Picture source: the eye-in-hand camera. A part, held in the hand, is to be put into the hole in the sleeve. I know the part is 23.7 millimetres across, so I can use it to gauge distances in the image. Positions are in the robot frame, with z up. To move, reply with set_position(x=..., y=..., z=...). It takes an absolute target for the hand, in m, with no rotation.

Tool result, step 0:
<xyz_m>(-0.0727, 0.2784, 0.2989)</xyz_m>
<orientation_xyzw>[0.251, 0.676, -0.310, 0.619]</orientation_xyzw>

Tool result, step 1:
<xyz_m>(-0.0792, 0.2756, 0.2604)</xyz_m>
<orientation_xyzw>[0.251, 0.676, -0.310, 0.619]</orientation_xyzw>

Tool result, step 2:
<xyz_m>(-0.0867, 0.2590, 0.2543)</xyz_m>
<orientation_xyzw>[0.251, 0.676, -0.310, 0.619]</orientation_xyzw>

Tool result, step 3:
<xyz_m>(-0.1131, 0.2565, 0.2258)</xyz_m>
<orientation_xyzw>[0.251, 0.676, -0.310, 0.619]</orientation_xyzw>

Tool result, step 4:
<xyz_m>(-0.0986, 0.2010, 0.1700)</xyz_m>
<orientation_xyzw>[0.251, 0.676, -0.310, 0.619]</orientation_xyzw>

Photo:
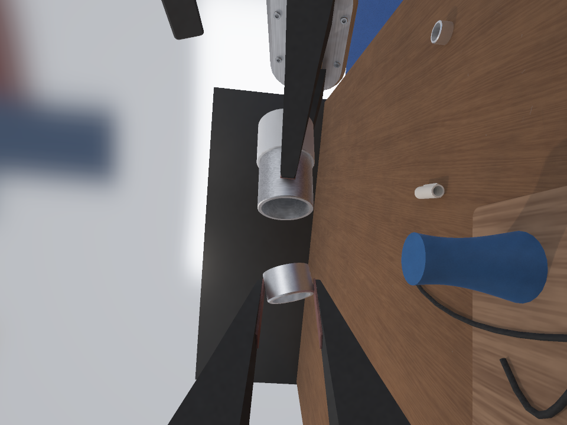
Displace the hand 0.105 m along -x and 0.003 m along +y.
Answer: set_position(x=-0.2036, y=0.2040, z=0.1700)

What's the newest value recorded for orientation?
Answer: [0.251, 0.676, -0.310, 0.619]
